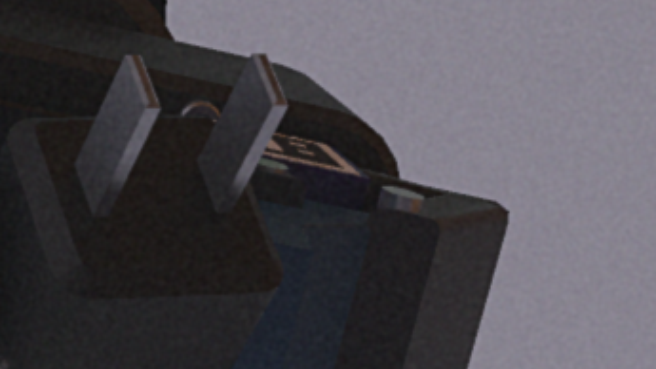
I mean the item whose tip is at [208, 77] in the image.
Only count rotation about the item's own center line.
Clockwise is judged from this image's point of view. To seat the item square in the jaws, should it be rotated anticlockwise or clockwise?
Clockwise
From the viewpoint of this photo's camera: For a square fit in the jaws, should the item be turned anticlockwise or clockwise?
Clockwise
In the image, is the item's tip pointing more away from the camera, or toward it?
Toward
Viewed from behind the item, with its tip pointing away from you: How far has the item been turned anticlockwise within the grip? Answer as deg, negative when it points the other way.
-17
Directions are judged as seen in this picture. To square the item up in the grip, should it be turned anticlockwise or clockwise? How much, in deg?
17° clockwise
